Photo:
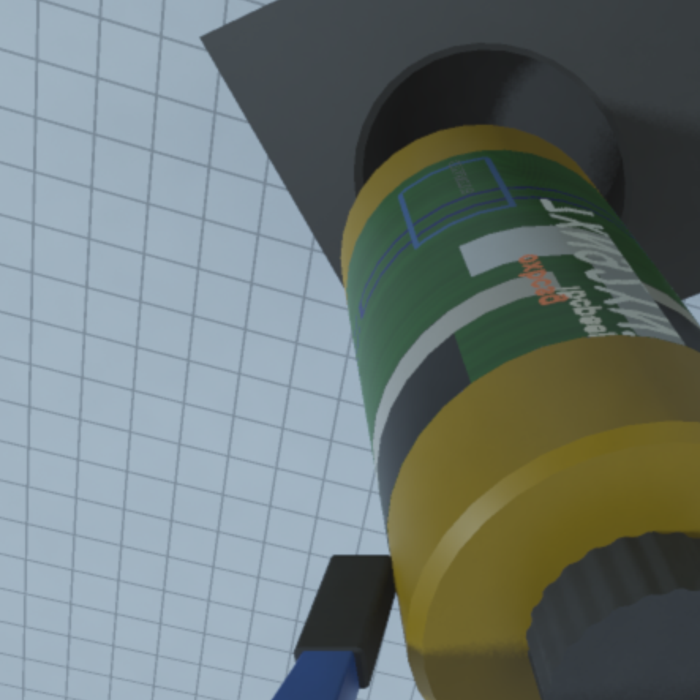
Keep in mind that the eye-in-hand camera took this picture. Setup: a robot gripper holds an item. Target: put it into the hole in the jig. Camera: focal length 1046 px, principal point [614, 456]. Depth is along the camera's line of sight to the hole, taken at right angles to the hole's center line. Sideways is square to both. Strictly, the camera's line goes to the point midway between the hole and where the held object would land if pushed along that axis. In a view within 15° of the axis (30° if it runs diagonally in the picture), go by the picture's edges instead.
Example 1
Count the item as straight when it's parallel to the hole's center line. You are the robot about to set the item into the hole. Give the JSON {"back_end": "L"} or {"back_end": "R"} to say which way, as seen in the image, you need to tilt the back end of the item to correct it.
{"back_end": "L"}

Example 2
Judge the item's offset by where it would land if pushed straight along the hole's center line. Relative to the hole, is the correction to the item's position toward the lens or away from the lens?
Toward the lens

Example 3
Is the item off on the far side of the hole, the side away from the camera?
Yes

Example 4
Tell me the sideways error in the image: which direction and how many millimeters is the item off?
Right, 2 mm

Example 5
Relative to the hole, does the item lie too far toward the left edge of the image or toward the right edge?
It lies too far toward the right edge.
